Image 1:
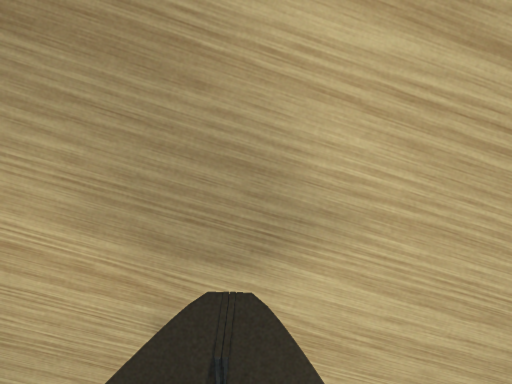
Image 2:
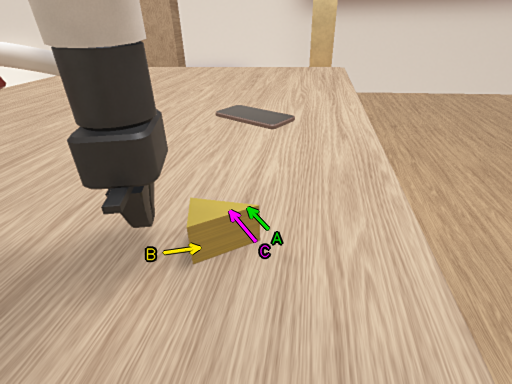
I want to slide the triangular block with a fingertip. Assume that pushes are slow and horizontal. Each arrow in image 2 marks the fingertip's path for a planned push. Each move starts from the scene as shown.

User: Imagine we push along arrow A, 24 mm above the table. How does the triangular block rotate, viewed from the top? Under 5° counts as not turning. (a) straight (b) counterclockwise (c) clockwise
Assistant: b

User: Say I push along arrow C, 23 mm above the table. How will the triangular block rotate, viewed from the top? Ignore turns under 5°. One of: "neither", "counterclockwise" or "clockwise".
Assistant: counterclockwise
